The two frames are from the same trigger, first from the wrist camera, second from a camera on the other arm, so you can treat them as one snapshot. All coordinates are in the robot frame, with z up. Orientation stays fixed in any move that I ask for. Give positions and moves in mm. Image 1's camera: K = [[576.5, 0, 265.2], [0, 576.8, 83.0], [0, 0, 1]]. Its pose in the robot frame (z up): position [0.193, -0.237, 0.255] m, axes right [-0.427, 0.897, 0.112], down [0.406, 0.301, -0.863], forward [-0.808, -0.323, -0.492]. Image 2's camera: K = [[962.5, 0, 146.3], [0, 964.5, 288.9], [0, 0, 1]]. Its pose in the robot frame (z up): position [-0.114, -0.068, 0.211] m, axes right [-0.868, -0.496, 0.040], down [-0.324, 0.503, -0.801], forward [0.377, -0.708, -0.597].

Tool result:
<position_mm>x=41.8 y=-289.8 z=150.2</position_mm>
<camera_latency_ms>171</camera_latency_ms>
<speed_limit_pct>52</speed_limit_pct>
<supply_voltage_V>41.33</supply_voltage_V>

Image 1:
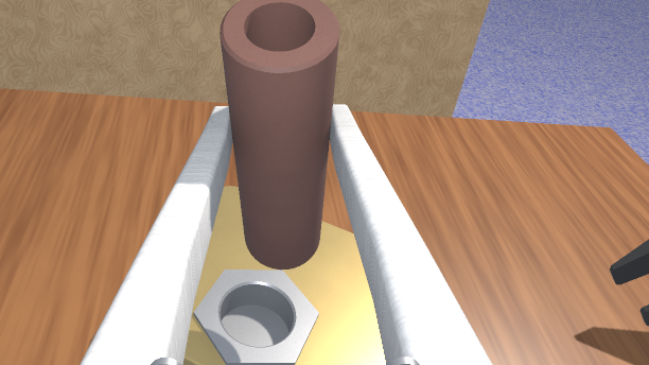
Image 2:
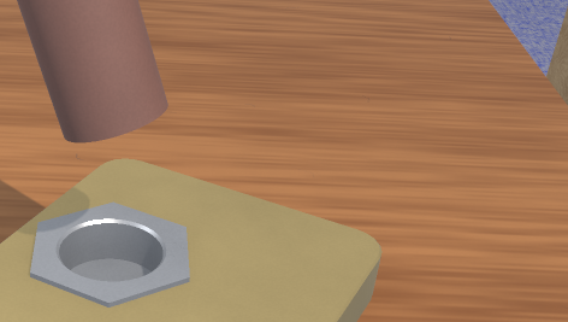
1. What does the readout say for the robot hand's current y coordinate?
-289.8
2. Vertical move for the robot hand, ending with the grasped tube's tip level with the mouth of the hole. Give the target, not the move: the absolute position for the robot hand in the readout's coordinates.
x=41.8 y=-289.8 z=100.4
